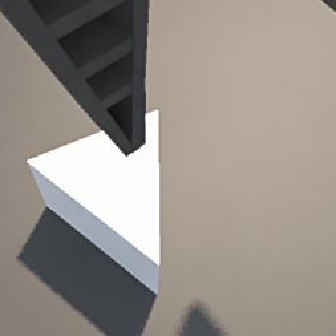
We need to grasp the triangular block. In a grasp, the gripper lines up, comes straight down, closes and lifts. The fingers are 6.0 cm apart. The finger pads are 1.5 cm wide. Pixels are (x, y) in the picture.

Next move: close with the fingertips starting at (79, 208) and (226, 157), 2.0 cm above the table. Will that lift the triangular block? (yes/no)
no
